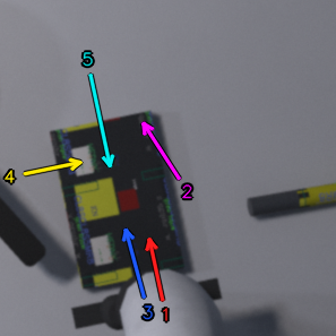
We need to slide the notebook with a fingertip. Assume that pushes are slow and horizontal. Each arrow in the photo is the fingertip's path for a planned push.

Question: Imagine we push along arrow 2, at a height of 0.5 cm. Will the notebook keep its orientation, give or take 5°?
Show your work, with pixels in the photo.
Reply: The push goes from (178, 178) to (143, 123).
In the photo, it goes mostly up.
The center of mass is at (116, 199).
The push's line passes right of the center of mass.
Pushing up, right of the center of mass, turns it counterclockwise.
Answer: No
